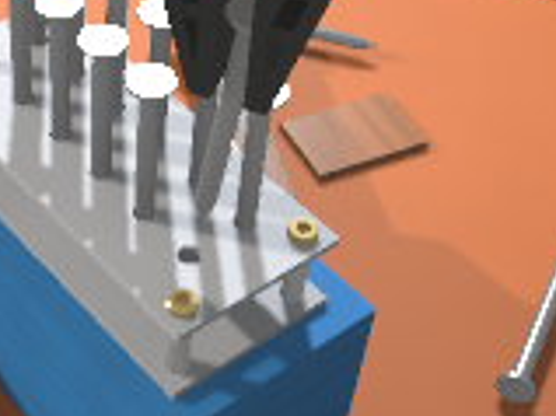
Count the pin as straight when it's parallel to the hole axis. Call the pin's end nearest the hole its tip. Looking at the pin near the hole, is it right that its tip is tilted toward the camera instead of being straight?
No
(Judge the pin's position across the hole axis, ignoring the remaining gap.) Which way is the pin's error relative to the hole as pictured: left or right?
Right
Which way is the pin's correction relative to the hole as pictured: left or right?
Left
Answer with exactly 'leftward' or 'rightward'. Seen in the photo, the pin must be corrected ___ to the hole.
leftward
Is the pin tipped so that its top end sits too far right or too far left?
right
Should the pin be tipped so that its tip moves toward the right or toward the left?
Its tip should move toward the right.
